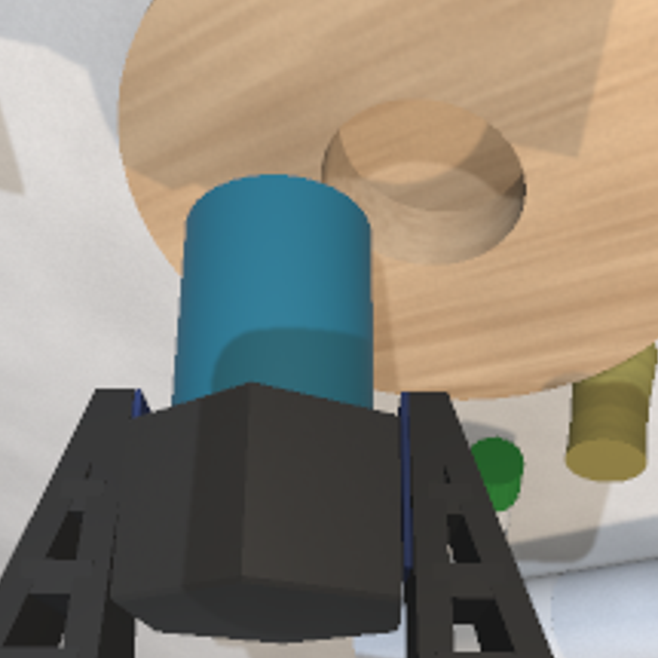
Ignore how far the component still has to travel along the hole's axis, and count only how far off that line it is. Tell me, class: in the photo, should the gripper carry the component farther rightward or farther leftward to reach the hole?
It should carry it farther rightward.
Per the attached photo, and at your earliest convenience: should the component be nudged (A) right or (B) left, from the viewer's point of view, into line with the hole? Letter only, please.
A
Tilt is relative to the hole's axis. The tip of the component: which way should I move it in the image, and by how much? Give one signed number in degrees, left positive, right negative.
-13°
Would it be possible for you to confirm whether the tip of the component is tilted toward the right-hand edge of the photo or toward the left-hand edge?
It is tilted toward the left-hand edge.
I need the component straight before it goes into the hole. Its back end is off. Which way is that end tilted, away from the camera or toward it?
Away from the camera.
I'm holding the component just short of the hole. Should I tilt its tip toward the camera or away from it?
Away from the camera.
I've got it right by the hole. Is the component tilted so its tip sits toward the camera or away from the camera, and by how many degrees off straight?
Tip toward the camera, 7°
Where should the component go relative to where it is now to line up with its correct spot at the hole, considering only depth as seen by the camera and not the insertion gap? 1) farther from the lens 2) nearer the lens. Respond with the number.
2
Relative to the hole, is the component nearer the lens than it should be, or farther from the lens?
Farther
